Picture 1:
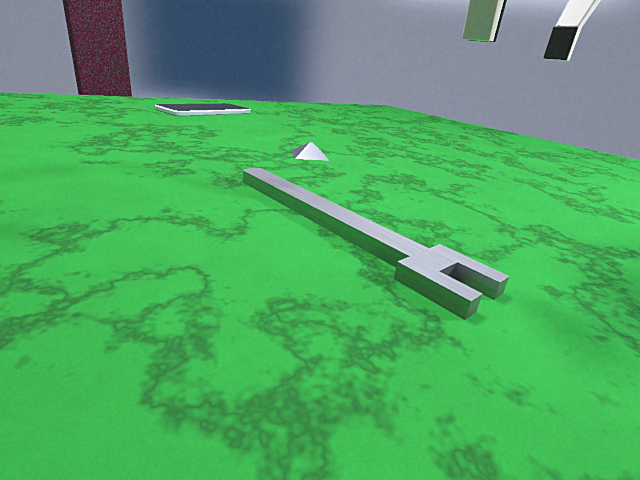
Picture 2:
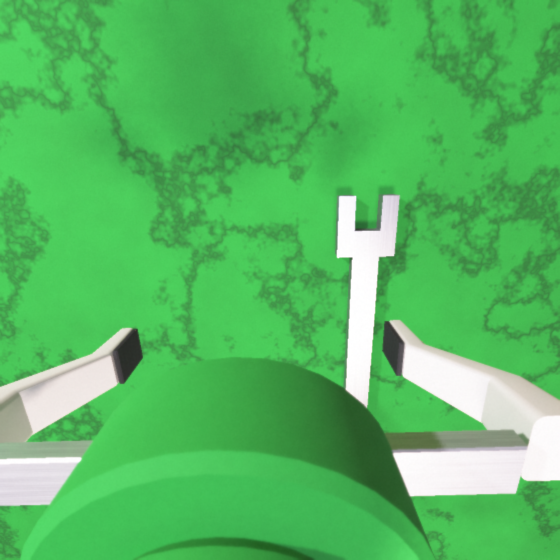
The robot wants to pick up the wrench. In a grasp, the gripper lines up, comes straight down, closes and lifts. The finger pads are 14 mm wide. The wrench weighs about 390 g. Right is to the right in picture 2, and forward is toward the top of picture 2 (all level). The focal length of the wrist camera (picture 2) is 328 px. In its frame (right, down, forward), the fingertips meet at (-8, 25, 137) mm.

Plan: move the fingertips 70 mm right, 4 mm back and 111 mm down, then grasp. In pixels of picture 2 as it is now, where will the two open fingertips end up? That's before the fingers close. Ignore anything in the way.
(295, 273) and (432, 268)

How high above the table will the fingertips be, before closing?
7 mm

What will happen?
It's held firmly, and lifts cleanly.
